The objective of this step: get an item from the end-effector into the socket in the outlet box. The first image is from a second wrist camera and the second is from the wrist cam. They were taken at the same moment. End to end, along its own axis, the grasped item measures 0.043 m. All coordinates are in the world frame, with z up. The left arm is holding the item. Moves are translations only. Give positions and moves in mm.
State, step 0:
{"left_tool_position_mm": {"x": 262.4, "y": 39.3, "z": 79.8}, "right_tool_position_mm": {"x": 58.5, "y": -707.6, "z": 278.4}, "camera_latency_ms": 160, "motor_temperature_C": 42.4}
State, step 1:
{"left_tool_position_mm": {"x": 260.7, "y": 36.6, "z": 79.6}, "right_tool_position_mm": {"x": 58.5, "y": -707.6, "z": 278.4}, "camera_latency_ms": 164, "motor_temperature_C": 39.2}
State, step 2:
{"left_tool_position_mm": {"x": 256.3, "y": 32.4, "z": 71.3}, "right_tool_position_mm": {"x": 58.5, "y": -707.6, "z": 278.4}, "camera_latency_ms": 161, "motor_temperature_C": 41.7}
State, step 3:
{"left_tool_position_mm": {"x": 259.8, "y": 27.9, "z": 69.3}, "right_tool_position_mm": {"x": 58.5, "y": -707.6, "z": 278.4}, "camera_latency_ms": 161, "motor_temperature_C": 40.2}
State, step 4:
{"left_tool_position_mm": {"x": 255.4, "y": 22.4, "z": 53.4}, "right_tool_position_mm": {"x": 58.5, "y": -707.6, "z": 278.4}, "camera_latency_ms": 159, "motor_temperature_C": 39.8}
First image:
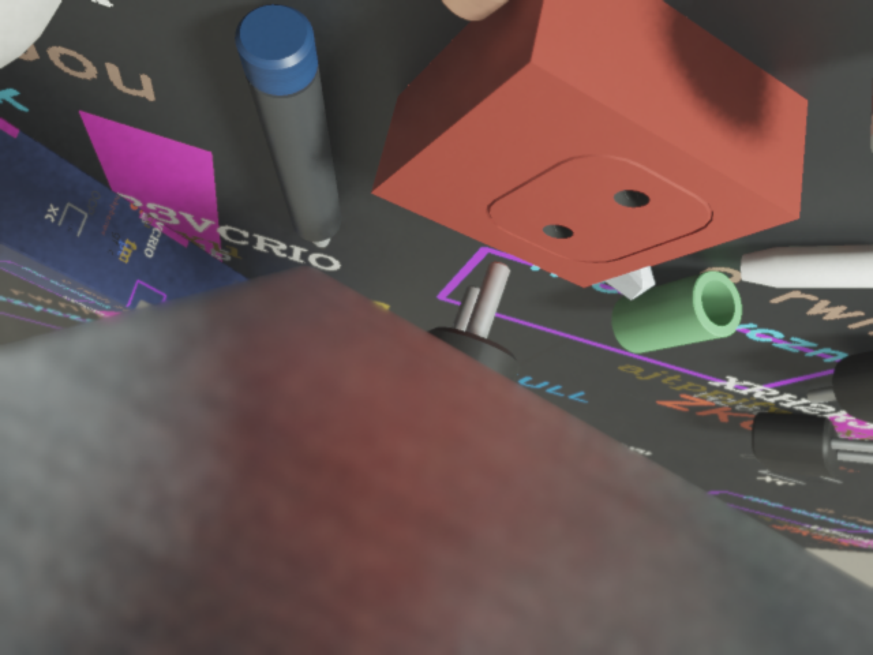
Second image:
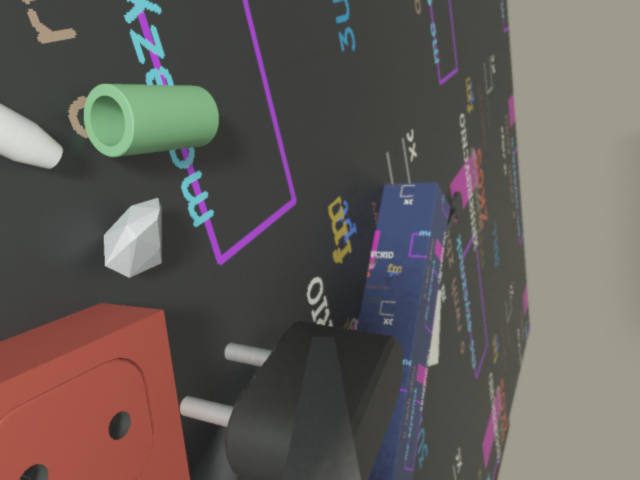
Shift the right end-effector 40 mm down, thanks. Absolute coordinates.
{"x": 58.5, "y": -707.6, "z": 238.4}
